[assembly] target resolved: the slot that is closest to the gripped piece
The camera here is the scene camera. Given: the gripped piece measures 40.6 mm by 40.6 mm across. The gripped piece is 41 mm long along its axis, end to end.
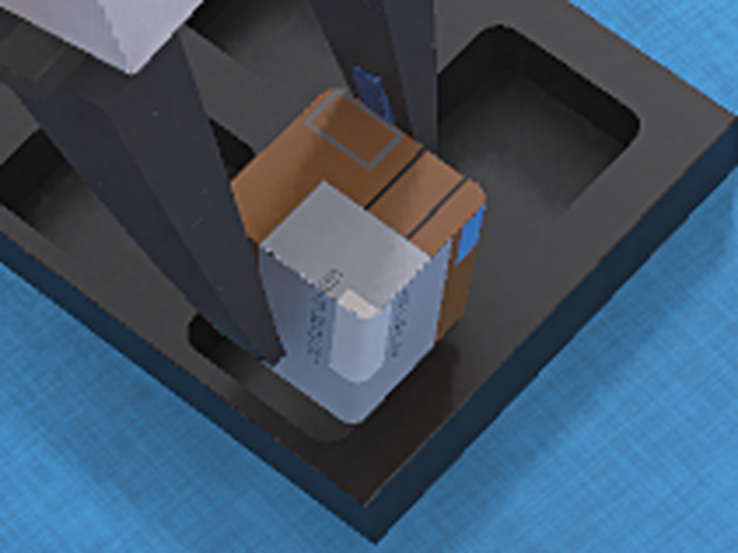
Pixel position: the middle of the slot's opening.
[323, 321]
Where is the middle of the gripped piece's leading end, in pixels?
[337, 312]
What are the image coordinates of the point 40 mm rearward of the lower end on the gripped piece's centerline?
[350, 203]
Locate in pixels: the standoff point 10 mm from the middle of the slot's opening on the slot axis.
[317, 296]
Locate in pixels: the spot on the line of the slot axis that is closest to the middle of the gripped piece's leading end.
[317, 295]
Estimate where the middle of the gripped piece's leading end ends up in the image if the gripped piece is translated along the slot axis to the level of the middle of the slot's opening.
[344, 337]
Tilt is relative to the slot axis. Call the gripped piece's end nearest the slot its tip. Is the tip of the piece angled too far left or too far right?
Too far left
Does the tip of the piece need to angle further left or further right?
Further right
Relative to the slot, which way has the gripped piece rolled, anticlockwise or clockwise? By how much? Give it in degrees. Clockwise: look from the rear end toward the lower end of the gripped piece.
anticlockwise, 4 degrees
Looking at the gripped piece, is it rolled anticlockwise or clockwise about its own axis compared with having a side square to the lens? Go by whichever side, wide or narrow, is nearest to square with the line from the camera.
clockwise
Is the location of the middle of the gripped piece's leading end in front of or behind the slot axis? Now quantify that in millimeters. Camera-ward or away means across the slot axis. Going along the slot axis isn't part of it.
in front, 5 mm
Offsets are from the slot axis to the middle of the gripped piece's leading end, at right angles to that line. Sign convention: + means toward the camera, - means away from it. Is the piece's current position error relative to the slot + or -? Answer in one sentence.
The error is +.
